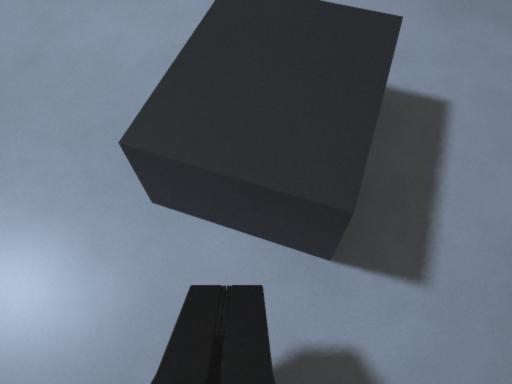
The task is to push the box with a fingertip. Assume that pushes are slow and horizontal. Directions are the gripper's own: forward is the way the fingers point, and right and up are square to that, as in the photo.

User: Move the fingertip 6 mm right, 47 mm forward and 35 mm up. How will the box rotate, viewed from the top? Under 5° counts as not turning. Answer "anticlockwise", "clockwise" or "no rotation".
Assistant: no rotation
